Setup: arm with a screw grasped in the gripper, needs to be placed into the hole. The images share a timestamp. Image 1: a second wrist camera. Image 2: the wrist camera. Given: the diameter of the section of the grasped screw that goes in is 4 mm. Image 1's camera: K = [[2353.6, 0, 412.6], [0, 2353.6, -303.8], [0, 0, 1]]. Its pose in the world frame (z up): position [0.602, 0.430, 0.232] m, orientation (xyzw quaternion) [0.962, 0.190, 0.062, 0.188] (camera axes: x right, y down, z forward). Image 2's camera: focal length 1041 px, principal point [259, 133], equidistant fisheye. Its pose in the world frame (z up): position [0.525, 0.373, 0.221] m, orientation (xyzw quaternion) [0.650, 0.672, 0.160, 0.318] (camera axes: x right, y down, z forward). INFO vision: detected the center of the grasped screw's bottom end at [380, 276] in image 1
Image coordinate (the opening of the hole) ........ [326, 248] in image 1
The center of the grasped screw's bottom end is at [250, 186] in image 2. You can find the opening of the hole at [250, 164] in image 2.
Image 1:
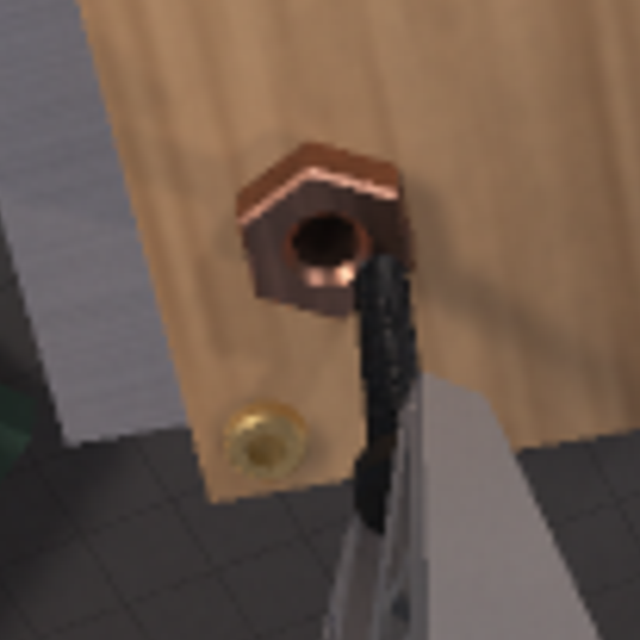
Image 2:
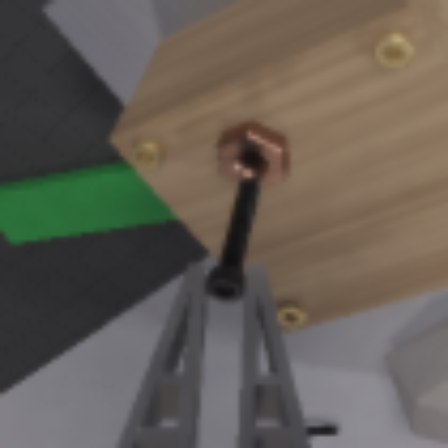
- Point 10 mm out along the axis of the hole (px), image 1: [329, 338]
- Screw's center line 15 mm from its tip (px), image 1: [394, 406]
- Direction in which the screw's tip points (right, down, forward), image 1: [-0.07, -0.33, 0.94]
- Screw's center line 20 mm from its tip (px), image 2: [229, 270]
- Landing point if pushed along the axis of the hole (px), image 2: [251, 181]
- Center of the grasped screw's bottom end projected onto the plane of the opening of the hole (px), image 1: [379, 266]
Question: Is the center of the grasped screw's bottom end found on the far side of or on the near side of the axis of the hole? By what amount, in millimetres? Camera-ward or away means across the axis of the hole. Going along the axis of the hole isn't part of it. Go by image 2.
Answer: Far side, 3.9 mm
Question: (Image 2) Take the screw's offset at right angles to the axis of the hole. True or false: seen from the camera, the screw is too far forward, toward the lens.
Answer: False
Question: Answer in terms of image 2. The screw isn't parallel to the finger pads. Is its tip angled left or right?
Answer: Right
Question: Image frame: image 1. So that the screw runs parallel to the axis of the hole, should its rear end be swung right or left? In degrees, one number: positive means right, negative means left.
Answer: -1.6
